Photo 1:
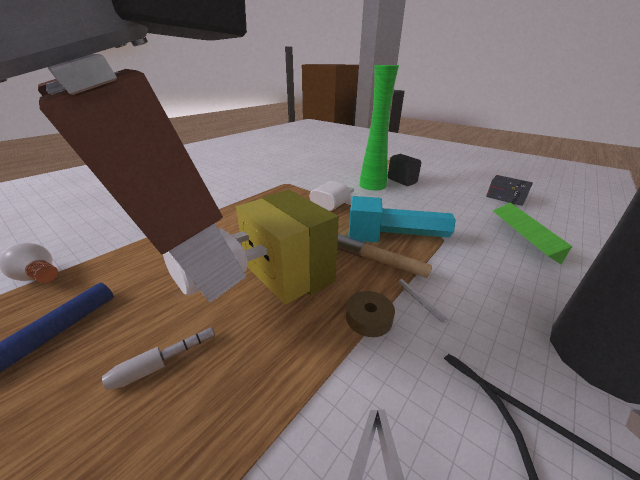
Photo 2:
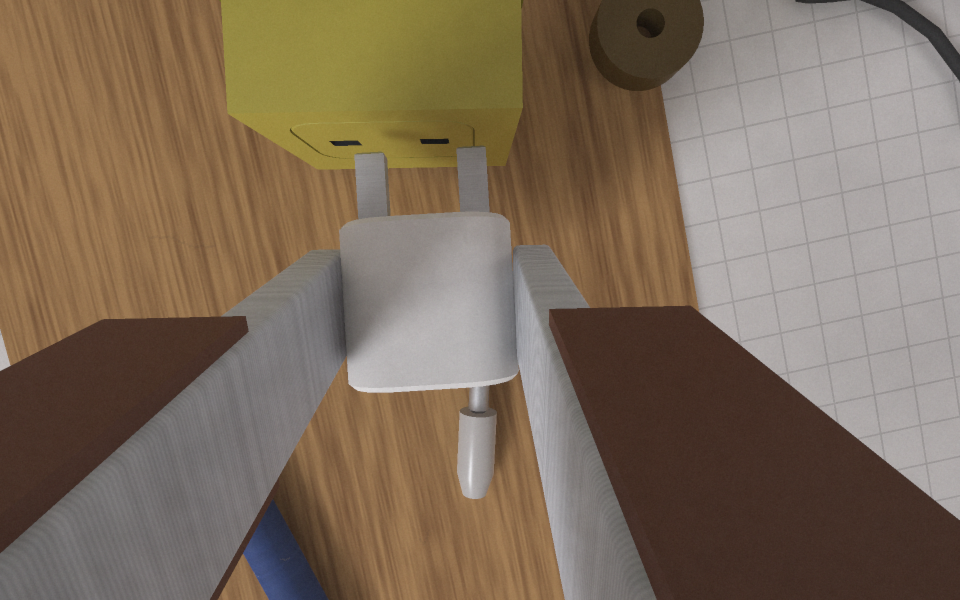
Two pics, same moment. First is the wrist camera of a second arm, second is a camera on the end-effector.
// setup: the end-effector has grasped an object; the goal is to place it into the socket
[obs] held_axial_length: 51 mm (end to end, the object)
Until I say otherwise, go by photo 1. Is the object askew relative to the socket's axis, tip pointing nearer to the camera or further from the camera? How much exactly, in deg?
4.1° further
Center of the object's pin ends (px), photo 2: (421, 151)
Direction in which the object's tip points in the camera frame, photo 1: [0.74, -0.30, 0.61]
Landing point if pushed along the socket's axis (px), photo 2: (420, 124)
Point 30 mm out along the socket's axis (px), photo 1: (217, 266)
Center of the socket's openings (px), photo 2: (390, 142)

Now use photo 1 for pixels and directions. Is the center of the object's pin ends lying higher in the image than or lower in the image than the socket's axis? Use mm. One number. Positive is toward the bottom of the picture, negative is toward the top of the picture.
-6.0

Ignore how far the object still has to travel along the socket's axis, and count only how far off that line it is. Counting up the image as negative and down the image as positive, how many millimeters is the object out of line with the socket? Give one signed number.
-6.0 mm
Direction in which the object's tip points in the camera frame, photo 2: [-0.06, -1.00, 0.00]
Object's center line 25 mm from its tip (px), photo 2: (427, 265)
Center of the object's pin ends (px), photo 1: (255, 241)

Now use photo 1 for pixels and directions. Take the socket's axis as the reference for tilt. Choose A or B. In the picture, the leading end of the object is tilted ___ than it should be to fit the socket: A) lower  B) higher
A

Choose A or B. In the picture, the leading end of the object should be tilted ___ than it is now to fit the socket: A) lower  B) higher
B
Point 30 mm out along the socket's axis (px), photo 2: (394, 263)
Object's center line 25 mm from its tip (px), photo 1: (218, 254)

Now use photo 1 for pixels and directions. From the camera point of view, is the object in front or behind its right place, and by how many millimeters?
In front, 15.4 mm

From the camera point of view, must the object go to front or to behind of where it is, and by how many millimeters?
To behind, 15.4 mm
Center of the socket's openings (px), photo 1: (258, 250)
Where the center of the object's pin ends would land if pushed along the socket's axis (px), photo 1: (263, 238)

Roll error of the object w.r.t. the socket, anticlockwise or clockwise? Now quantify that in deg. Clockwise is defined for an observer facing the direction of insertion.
0.1° anticlockwise

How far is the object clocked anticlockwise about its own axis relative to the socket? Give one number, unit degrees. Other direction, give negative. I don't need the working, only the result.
0.1

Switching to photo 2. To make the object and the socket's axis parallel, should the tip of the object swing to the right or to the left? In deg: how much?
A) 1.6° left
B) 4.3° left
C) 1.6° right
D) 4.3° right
C

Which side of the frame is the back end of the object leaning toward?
Right

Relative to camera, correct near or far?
Far

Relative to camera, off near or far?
Near
